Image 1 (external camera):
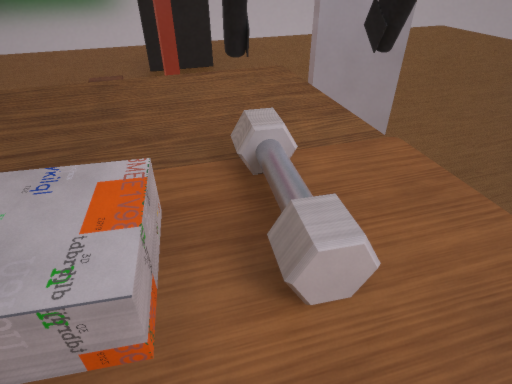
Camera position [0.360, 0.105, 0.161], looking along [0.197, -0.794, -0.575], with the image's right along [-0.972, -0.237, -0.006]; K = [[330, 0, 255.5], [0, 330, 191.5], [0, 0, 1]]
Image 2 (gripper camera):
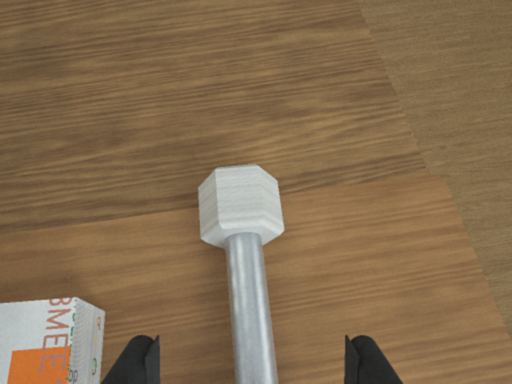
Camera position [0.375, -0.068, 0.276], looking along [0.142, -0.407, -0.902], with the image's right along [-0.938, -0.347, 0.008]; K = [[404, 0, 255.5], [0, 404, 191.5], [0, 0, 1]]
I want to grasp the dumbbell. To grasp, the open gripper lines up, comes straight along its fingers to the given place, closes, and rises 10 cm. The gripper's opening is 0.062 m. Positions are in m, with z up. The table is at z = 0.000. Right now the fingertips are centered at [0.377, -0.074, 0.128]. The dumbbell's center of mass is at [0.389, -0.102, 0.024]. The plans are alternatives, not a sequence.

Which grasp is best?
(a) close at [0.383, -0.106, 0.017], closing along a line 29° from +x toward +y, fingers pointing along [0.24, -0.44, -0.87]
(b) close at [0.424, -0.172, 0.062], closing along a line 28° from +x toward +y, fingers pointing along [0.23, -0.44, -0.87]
(a)
